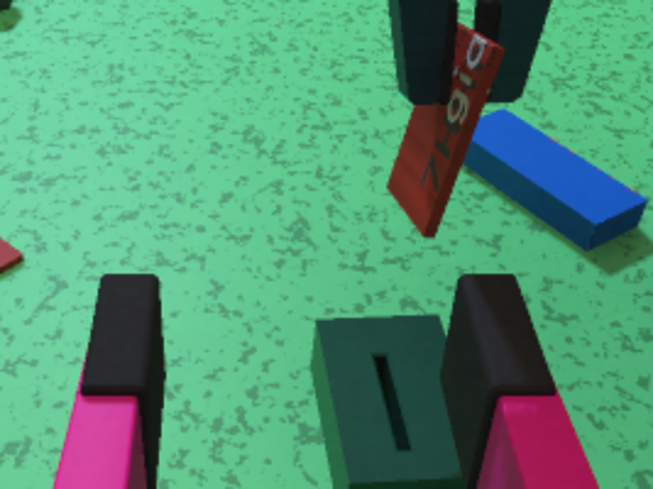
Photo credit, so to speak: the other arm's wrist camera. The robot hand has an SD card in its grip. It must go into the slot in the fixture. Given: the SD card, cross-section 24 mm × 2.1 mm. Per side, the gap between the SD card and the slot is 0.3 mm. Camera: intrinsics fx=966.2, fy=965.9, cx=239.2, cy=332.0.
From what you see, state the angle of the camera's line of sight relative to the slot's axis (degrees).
42.9°

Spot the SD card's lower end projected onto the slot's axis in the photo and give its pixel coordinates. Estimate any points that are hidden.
(421, 253)

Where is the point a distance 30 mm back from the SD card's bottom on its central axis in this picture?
(468, 43)

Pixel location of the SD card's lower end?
(408, 212)

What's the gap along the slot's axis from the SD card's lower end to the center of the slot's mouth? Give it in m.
0.0370 m

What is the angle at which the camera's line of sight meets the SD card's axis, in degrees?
74.1°

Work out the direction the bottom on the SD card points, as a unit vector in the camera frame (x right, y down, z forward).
[-0.25, 0.87, 0.43]

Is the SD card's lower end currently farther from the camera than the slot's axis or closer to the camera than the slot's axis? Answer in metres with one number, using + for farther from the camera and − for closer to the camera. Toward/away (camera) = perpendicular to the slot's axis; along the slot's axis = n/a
0.0109

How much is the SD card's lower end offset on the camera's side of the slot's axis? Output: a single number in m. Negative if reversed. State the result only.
-0.0109

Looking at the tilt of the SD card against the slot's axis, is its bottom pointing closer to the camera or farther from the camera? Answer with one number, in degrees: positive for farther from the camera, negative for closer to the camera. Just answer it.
-20.2

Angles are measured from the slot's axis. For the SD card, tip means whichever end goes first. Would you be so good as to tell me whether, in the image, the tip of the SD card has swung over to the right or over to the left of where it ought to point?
It has swung 8.8° over to the left.

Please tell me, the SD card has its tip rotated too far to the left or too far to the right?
Too far to the left.

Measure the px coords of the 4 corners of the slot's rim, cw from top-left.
(374, 355), (386, 355), (412, 449), (398, 449)

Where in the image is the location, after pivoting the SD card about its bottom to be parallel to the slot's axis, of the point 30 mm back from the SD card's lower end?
(436, 57)

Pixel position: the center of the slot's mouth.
(392, 400)

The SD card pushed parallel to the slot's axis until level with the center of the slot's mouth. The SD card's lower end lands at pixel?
(382, 358)
